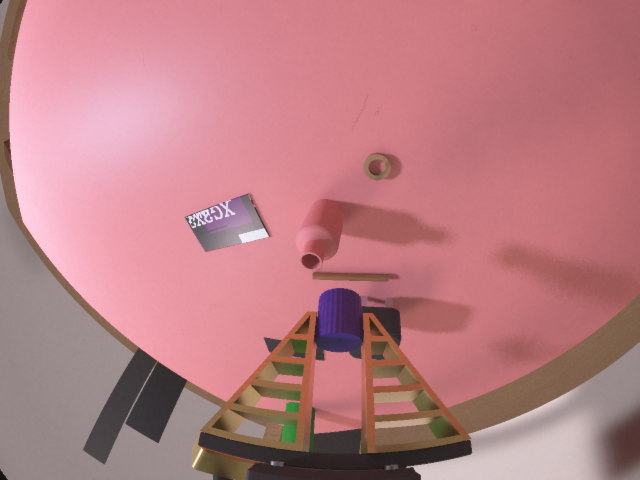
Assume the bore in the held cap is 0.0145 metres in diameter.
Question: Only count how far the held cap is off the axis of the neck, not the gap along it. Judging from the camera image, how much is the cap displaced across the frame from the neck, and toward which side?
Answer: 18.8 mm toward the right
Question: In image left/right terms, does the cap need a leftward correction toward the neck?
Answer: Yes
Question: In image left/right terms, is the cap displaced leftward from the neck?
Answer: No
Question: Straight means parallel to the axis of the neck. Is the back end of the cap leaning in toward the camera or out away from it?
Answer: away
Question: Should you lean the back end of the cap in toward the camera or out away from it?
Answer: toward
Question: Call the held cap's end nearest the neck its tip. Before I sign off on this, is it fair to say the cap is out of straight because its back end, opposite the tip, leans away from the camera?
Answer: Yes
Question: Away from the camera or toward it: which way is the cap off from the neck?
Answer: away
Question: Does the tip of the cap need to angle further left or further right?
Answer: Further right
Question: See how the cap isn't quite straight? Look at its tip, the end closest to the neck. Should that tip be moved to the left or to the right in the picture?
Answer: Right
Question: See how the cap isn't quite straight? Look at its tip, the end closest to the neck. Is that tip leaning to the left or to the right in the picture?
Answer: Left
